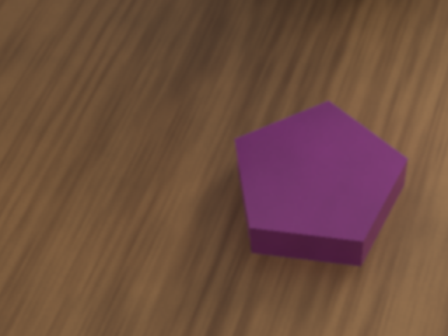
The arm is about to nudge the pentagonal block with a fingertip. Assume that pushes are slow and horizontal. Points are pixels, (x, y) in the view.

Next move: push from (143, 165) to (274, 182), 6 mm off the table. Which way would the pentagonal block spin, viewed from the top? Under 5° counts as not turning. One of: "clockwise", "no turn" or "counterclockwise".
no turn

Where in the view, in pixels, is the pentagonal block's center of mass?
(316, 184)

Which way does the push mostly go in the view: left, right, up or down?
right
